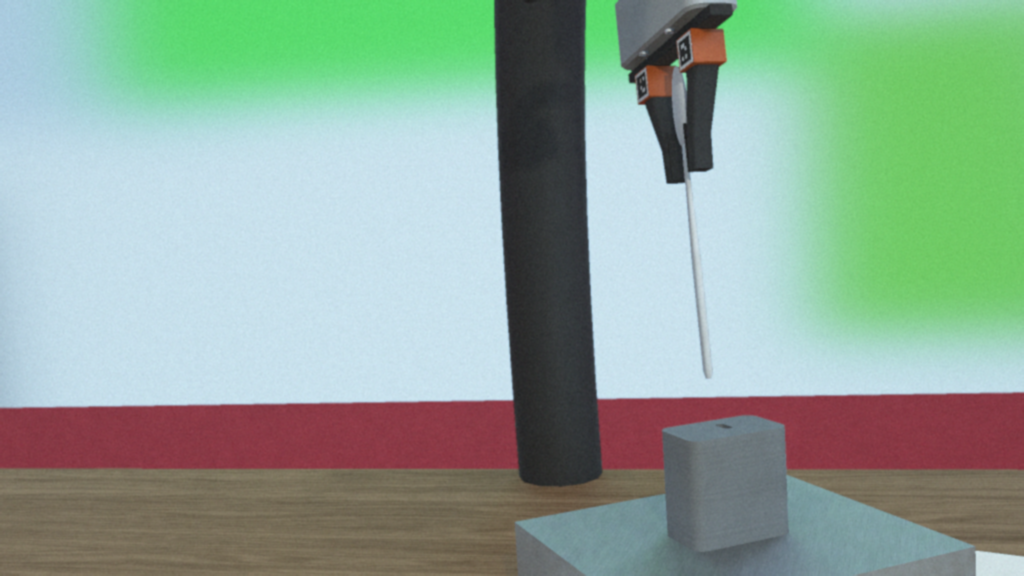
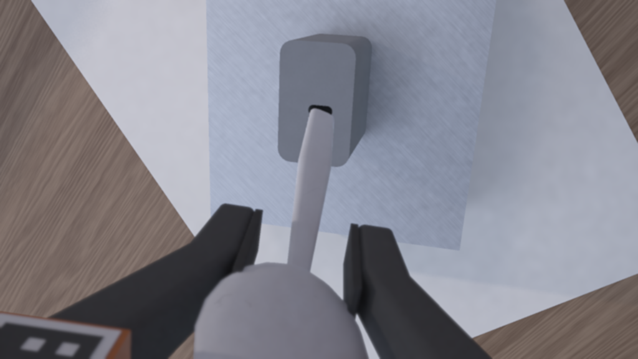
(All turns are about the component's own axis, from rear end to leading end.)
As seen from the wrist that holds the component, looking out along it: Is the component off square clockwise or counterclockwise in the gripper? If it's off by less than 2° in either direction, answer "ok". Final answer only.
Clockwise
